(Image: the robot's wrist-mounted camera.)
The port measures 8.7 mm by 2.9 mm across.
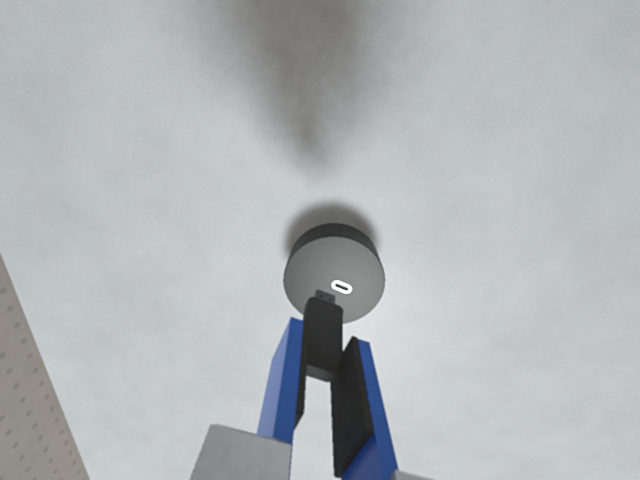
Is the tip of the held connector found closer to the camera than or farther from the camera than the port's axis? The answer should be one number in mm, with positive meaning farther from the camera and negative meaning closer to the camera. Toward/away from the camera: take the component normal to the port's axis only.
-21.6
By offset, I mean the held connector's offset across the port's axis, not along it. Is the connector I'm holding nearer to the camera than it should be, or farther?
It's nearer than it should be.
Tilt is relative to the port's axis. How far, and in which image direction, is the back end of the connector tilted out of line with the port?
3° to the left
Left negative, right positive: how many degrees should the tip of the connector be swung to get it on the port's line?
-3°
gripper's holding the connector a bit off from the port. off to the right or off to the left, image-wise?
to the left
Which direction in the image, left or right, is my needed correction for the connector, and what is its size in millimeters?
Right, 7.4 mm
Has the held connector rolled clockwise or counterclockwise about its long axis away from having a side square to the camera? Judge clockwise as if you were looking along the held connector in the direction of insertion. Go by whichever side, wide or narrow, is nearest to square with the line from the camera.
clockwise
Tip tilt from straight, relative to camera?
8° toward the camera.
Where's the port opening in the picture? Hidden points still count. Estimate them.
(341, 287)
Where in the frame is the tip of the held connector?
(325, 294)
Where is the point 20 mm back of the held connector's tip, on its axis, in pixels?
(321, 335)
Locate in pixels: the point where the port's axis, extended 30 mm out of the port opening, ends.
(343, 322)
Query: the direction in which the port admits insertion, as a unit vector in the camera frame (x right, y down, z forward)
[0.04, -0.37, 0.93]
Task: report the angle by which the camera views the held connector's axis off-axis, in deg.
41
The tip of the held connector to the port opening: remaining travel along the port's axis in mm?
40.6 mm
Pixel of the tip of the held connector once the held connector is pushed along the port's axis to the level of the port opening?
(327, 251)
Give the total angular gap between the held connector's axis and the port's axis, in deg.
9
